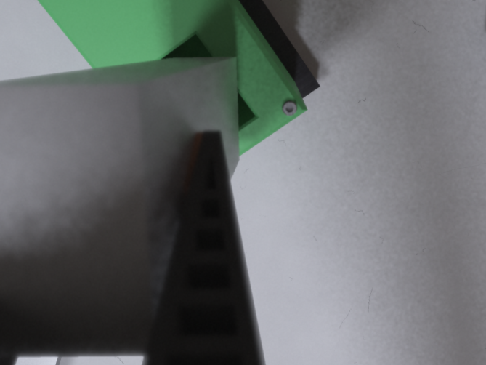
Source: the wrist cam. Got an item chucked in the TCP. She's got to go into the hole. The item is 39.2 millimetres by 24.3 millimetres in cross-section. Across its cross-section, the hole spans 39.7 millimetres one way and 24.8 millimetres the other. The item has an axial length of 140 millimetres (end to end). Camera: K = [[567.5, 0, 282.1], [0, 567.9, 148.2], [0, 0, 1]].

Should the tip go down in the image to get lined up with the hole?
no

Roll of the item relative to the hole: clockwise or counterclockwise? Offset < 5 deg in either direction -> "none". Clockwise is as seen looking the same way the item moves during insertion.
clockwise

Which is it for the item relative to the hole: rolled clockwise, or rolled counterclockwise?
clockwise

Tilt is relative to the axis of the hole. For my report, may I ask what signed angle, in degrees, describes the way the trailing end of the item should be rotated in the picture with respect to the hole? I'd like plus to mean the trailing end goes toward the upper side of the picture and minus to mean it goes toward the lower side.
-7°

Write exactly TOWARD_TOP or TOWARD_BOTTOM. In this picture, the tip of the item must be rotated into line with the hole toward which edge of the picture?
TOWARD_TOP

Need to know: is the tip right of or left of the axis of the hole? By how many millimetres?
2 mm right

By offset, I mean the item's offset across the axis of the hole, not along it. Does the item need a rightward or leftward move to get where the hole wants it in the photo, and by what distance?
Leftward, 2 mm

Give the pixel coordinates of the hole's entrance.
(200, 94)

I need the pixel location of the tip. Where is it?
(206, 109)

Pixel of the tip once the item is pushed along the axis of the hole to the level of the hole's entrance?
(207, 104)
